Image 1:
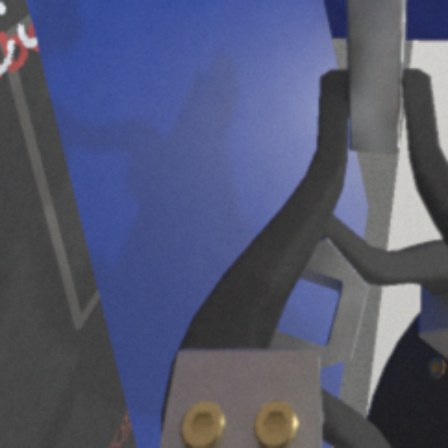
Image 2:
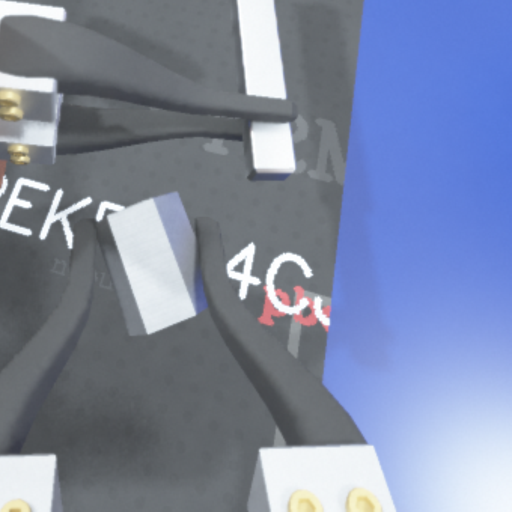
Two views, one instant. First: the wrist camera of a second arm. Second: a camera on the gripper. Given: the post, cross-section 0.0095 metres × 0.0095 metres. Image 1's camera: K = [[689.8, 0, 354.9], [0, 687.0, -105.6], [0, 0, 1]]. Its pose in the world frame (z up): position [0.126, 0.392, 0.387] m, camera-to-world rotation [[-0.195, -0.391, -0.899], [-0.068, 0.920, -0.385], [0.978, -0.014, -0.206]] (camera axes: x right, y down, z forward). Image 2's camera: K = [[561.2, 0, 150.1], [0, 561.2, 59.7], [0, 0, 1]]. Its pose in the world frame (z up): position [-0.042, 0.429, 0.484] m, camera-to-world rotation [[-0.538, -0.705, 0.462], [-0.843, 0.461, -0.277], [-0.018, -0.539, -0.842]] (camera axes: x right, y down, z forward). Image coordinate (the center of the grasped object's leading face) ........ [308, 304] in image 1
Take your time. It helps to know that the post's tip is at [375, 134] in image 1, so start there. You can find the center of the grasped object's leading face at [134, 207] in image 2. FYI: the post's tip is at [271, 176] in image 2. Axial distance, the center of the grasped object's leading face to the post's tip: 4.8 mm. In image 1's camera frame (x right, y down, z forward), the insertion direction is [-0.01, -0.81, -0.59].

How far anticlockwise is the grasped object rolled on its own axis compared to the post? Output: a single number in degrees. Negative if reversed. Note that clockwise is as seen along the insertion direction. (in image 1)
9
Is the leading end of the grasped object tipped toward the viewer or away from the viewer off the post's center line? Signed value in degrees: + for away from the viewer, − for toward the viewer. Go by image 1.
-21
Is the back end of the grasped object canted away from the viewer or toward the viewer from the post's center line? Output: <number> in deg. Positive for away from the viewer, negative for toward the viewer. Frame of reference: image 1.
21
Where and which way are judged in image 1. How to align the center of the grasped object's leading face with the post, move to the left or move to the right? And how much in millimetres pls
right, 13.3 mm
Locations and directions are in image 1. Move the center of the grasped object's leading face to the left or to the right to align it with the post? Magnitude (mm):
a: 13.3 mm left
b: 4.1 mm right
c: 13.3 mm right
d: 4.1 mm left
c
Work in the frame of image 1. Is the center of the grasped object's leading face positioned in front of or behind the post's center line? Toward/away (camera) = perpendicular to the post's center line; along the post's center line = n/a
in front
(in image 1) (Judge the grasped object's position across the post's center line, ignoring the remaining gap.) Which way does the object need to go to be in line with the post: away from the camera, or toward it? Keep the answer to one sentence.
It needs to go away from the camera.
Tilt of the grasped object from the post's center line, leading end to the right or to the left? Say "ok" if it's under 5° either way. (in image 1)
ok
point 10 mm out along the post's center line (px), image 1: [375, 163]
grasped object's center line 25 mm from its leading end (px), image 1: [308, 311]
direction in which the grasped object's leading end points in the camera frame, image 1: [0.05, -0.55, -0.83]
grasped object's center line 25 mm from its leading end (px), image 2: [174, 316]
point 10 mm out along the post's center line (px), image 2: [276, 222]
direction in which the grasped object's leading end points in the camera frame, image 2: [-0.36, -0.89, 0.30]
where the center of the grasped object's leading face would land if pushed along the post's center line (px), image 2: [134, 187]
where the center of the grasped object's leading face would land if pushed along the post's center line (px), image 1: [306, 291]
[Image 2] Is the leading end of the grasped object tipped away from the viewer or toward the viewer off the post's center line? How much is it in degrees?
toward, 9°
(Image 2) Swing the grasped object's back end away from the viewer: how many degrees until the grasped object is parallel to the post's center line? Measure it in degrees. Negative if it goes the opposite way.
-9
